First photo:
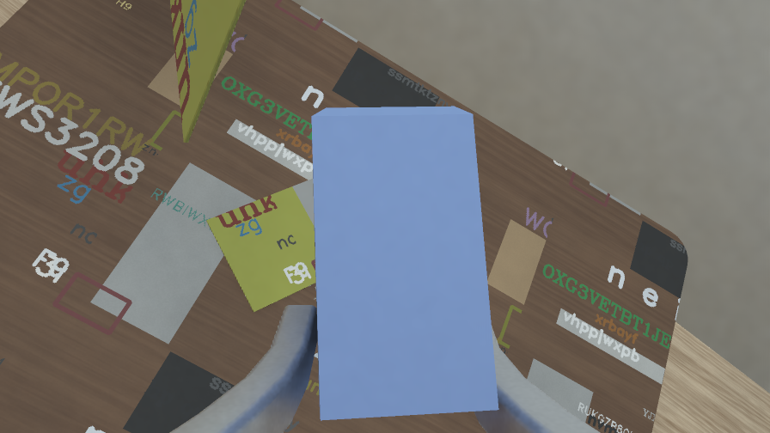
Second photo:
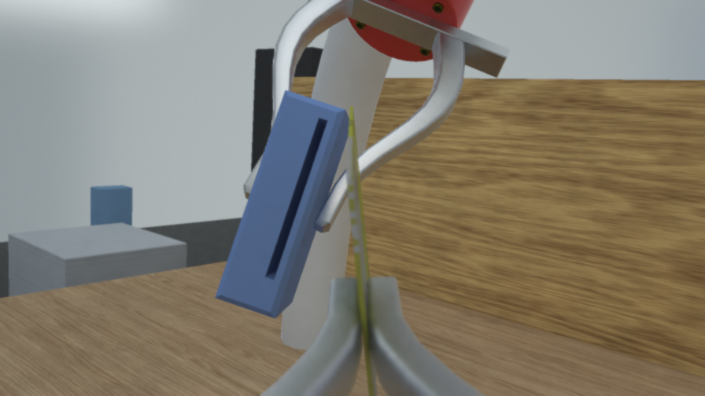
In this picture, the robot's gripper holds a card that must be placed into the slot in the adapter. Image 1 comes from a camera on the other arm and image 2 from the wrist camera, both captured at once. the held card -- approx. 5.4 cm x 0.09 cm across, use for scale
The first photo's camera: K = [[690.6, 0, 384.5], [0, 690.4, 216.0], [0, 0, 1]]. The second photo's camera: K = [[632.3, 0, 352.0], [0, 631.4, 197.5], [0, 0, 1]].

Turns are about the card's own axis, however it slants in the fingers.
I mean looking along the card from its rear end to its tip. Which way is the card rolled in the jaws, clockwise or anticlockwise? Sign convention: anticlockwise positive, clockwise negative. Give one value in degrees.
3.5
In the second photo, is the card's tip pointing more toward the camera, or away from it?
Away
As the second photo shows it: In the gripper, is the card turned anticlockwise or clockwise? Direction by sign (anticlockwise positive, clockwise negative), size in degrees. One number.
3.5
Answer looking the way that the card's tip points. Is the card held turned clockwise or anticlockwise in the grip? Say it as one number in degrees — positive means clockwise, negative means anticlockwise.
-3.5
